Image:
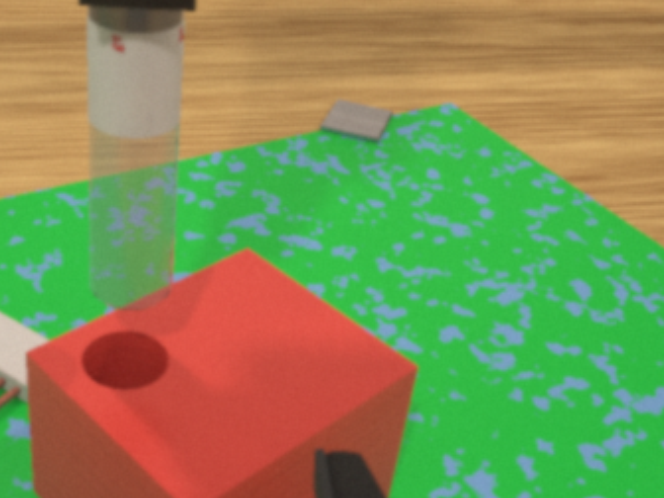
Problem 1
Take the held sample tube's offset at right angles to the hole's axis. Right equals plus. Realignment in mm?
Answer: -1 mm
